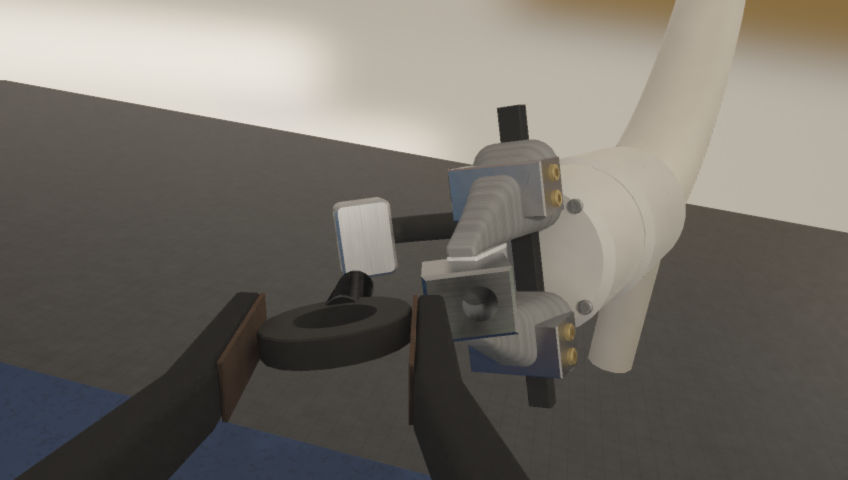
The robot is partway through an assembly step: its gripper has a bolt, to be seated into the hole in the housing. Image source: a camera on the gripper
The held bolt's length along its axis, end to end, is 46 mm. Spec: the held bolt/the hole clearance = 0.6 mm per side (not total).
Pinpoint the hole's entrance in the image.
(480, 304)

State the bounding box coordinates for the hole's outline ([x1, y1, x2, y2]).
[462, 286, 498, 321]

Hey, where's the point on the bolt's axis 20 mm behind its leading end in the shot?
(345, 310)

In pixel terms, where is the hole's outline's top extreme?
(480, 286)

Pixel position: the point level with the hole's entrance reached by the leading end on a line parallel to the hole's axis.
(366, 266)

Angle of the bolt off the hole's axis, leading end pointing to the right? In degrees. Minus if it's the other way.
-1.0

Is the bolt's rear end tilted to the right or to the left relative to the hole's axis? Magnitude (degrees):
1.0° right

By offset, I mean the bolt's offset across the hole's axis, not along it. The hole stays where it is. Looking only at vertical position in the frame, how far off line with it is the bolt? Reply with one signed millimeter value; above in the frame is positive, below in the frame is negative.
+9.7 mm

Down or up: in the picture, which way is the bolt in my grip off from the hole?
up

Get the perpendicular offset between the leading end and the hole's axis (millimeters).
30.6
